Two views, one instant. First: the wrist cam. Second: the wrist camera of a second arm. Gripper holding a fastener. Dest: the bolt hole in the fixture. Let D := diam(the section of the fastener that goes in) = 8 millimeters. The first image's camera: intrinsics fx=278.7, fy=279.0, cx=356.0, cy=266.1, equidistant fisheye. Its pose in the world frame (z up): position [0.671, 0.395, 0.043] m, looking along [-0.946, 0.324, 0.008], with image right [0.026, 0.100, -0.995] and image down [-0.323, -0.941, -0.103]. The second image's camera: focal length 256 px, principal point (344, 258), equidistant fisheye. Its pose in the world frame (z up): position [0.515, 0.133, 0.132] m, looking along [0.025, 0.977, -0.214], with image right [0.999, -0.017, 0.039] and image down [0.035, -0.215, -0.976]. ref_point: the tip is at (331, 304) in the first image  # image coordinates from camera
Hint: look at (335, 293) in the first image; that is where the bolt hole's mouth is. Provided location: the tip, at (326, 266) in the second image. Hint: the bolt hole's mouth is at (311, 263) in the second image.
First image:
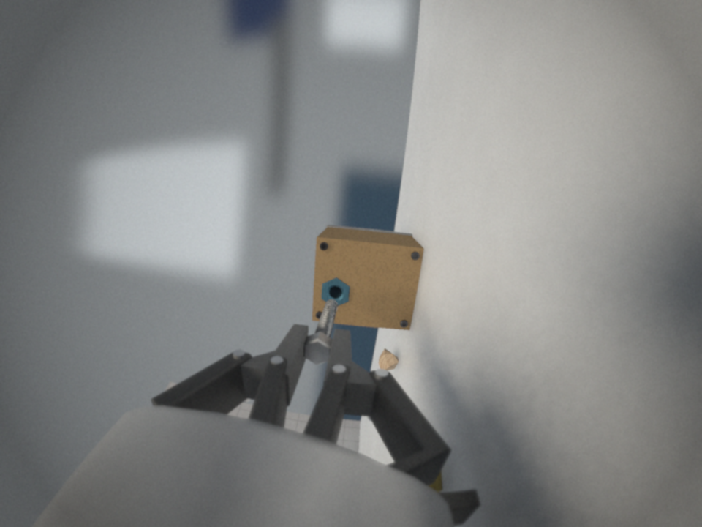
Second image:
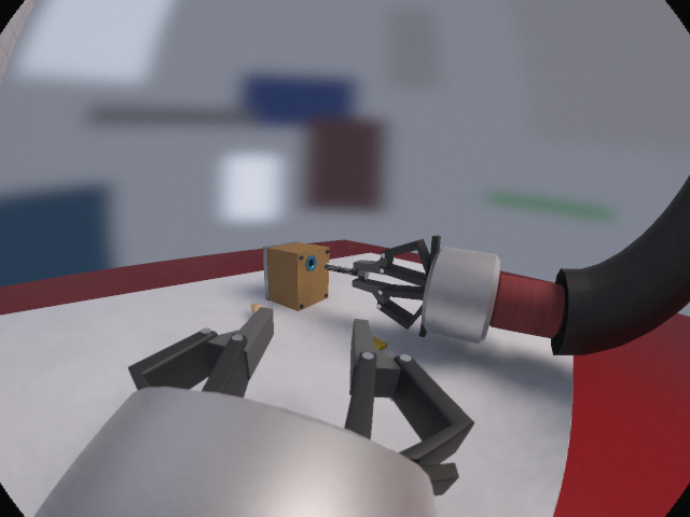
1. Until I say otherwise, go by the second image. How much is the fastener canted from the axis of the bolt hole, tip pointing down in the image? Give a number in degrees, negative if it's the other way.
0
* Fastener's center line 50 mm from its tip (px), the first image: (318, 347)
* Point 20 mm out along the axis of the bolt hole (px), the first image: (331, 304)
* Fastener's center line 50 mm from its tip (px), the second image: (362, 274)
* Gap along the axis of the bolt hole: 22 mm
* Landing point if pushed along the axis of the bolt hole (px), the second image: (312, 263)
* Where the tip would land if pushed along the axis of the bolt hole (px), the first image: (335, 292)
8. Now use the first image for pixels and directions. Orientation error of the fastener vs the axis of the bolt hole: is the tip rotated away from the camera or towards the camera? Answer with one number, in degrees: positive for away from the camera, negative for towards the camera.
0
